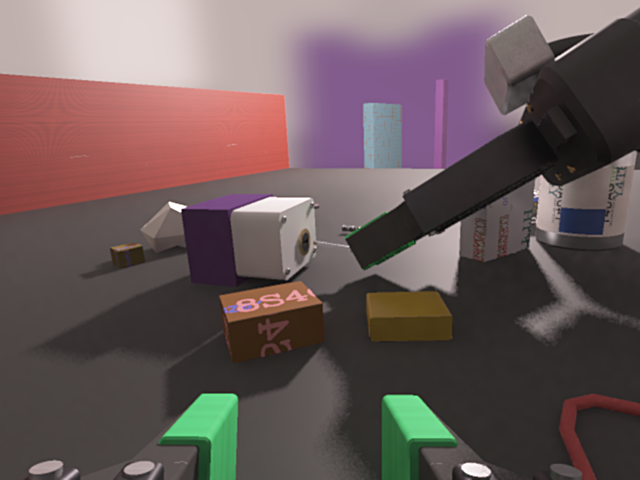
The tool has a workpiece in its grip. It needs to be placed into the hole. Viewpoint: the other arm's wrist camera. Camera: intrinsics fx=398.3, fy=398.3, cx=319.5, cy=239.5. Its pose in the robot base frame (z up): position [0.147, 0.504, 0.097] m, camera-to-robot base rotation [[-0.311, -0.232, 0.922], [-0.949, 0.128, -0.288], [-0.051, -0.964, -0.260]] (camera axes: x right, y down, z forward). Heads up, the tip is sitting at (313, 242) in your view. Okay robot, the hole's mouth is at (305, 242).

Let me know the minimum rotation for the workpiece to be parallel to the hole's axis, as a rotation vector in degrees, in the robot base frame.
[-6, 5, -4]

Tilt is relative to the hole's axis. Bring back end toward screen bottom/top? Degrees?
Toward screen top, 6°

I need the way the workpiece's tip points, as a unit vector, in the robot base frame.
[0.55, 0.82, 0.13]

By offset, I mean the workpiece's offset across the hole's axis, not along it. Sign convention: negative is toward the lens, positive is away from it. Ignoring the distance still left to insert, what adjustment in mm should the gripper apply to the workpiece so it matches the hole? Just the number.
8

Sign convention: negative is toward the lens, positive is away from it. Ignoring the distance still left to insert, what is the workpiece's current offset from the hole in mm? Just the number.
-8

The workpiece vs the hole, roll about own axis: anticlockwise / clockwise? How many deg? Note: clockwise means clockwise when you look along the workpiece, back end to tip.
Unclear from this view: probably between 38° clockwise and 3° anticlockwise. A closer look or another angle would help.

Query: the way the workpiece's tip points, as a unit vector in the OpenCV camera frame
[-0.96, -0.15, 0.24]

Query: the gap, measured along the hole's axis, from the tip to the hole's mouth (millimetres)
9

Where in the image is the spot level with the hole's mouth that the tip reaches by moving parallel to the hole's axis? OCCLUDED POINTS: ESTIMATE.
(301, 242)

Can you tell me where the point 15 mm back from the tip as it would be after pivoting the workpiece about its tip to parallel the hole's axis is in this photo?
(334, 243)

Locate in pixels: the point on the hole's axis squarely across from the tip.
(317, 242)
